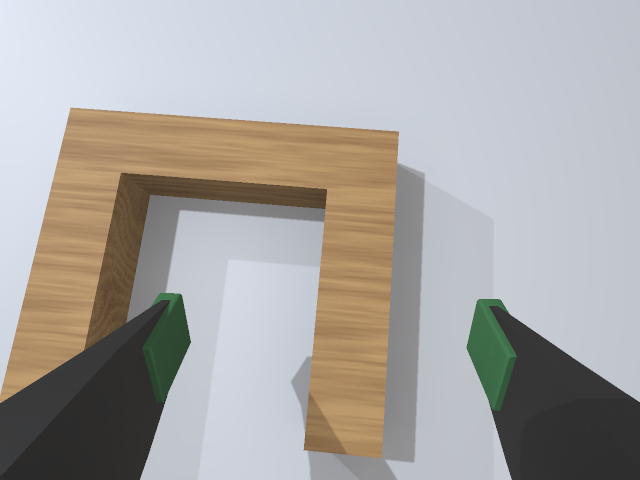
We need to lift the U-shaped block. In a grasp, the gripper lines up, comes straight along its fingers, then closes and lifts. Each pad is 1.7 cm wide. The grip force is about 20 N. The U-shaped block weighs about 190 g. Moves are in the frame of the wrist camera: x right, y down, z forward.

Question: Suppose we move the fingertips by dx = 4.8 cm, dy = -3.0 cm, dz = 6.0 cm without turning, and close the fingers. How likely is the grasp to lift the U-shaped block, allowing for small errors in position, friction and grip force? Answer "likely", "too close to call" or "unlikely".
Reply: unlikely
